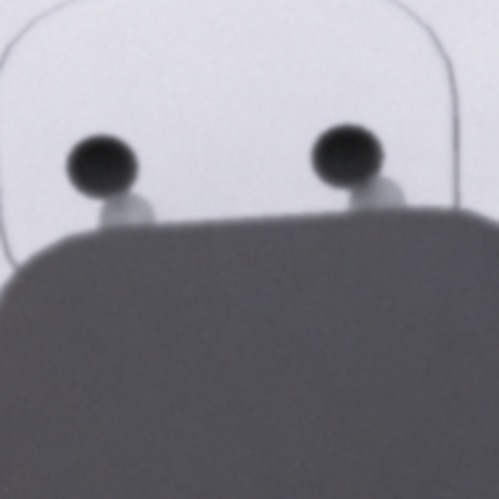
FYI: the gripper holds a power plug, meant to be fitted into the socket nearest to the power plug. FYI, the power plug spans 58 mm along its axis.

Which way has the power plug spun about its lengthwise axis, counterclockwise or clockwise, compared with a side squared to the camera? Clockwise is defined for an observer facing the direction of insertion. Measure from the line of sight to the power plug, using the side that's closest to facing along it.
clockwise
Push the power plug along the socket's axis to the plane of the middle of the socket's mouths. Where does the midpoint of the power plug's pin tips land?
[250, 187]
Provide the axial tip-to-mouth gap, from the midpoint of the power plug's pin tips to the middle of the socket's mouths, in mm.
3.0 mm
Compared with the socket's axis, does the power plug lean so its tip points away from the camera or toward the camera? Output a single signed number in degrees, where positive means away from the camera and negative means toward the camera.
+4
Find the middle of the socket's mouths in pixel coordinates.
[224, 162]
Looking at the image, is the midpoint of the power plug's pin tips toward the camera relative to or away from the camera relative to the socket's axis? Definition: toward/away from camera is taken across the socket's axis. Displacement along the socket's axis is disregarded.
away
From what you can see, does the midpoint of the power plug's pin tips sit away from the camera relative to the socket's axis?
yes
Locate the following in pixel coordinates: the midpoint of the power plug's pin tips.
[251, 207]
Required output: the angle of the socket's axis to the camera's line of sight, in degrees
28°
